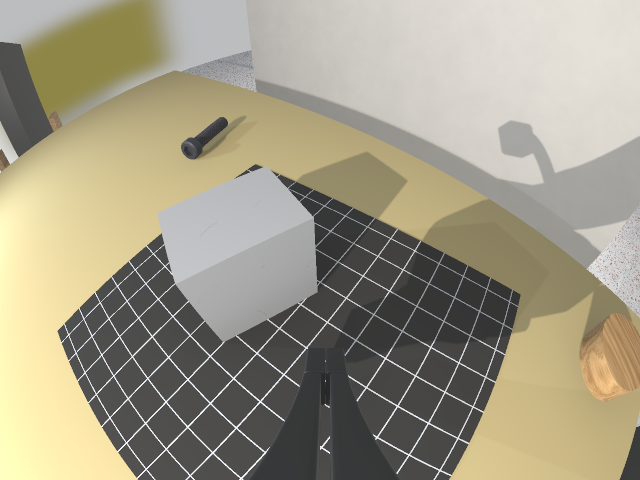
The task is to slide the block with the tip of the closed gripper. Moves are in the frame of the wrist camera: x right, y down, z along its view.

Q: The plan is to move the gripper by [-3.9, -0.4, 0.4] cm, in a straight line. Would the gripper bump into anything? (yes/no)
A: no

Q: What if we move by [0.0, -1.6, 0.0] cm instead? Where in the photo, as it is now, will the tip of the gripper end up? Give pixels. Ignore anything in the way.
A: [325, 335]

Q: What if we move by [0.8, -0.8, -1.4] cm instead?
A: [344, 362]

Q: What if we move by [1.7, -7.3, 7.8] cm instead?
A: [346, 226]
